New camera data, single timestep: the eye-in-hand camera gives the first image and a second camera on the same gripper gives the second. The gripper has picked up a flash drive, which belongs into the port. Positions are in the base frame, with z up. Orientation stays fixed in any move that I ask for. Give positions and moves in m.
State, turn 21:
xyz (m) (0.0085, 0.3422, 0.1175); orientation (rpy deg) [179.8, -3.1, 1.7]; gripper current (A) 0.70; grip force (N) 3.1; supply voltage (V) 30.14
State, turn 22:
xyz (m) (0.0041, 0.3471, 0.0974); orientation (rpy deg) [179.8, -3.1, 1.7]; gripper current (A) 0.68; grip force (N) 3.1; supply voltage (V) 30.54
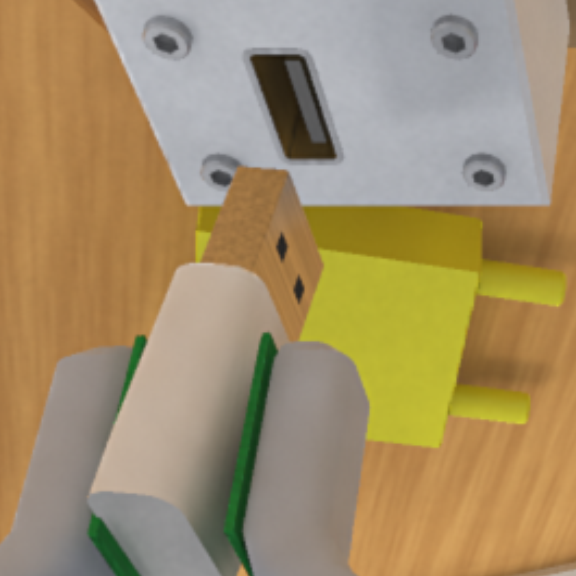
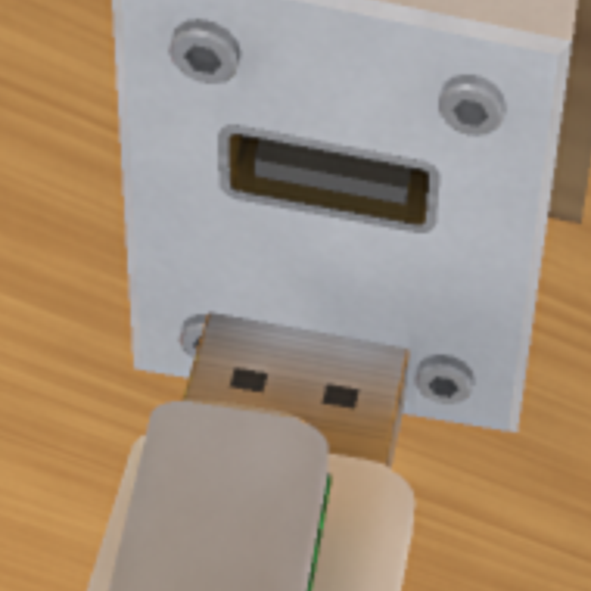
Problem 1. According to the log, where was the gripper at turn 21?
(0.0085, 0.3422, 0.1175)
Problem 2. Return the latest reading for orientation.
[179.8, -3.1, 1.7]
